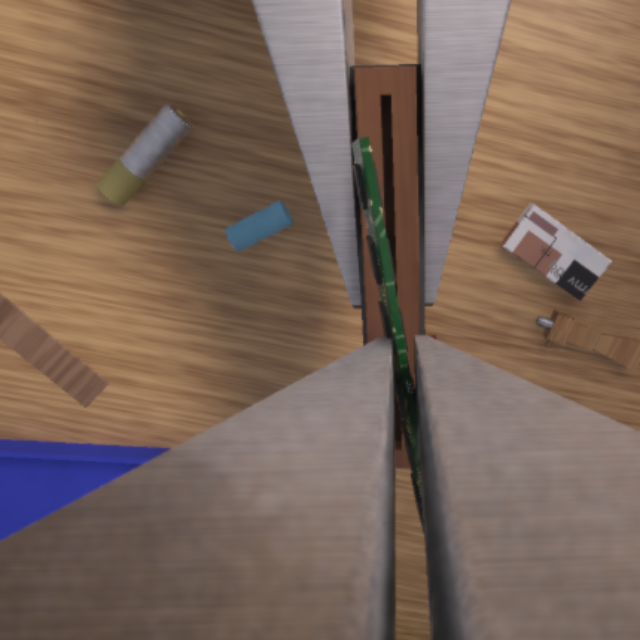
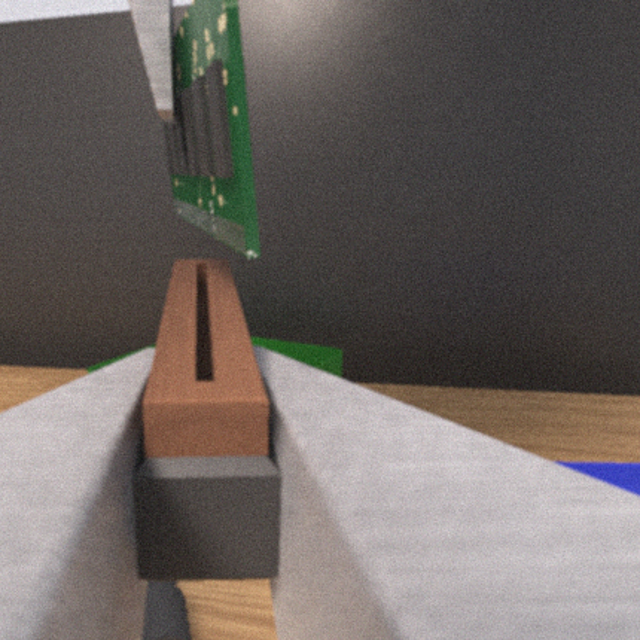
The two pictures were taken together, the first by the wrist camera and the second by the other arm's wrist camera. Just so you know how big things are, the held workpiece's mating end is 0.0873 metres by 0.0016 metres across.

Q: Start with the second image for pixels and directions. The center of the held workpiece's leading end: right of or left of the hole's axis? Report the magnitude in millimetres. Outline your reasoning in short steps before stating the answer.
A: Leading end at [203, 228], hole at [202, 300]
Gap along the axis ≈ 12.1 mm
Pushed straight in, it lands at [204, 290]
Its miss has a component of 1.9 px right
Scale that way ≈ 5.22 px/mm
Offset = 1.9 / 5.22 = 0.4 mm
Answer: right, 0.4 mm
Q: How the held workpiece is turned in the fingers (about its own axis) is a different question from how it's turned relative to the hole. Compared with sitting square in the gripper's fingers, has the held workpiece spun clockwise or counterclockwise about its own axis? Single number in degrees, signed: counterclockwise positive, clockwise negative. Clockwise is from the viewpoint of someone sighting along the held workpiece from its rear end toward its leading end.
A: 8
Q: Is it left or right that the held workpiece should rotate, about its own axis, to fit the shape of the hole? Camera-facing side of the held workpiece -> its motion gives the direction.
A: left
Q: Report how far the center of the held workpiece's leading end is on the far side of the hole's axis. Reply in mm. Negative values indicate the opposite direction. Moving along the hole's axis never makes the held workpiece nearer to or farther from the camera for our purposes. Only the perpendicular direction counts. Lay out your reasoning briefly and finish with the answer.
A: Leading end at [203, 228], hole at [202, 300]
Gap along the axis ≈ 12.1 mm
Pushed straight in, it lands at [204, 290]
Its miss has a component of 10.2 px away from the camera
Scale that way ≈ 1.09 px/mm
Offset = 10.2 / 1.09 = 9.4 mm
Answer: 9.4
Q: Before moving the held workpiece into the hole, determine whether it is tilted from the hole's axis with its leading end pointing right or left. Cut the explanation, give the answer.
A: right
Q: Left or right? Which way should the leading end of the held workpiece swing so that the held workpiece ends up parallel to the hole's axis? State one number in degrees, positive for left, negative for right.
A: 6
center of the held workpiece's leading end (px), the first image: [391, 338]
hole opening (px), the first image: [392, 288]
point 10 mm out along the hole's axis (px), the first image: [391, 297]
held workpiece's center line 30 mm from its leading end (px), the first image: [406, 381]
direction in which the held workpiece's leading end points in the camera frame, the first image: [-0.11, -0.32, 0.94]
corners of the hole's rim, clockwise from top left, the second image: [196, 263], [206, 263], [215, 377], [194, 378]
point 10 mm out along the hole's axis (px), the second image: [201, 246]
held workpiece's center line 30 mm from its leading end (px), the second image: [183, 56]
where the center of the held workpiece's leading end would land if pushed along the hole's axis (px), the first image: [391, 325]
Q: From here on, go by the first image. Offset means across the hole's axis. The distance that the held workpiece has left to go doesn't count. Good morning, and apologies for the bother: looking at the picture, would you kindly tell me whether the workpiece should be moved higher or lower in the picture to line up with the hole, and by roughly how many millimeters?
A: Higher, by 9.4 mm
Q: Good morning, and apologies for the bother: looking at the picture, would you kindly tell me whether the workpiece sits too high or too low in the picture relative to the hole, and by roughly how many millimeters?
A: Too low, by 9.4 mm
